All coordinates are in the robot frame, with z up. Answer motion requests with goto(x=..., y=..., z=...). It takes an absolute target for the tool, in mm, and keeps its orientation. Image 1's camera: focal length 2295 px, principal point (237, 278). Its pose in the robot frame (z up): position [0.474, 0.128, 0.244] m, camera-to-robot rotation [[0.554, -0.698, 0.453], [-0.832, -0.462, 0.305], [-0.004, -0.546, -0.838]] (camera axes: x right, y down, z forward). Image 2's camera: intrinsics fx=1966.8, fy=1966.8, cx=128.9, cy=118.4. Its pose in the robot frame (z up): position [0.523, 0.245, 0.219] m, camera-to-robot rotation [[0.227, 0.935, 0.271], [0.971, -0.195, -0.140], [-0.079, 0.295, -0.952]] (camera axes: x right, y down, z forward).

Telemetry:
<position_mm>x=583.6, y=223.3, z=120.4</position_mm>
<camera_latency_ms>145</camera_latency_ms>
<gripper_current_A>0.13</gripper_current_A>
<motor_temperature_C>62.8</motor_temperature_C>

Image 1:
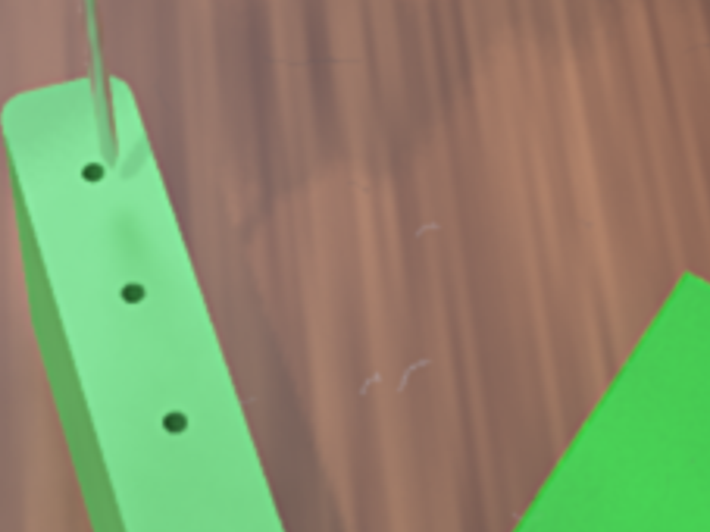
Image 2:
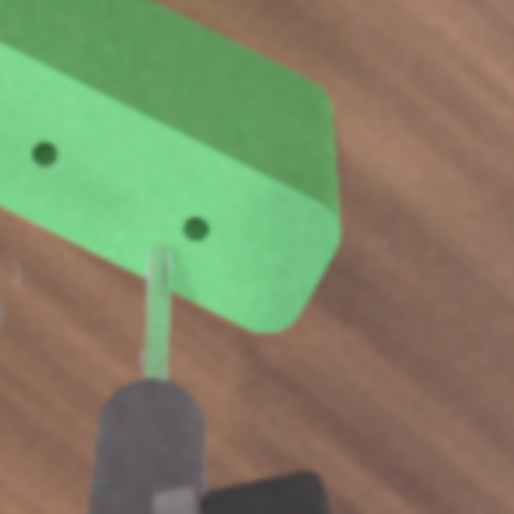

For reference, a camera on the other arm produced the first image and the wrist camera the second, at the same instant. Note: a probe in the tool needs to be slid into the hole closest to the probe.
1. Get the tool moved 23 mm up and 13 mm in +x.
goto(x=596.6, y=223.3, z=143.4)
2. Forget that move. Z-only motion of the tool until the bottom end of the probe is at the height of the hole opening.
goto(x=583.6, y=223.3, z=116.7)
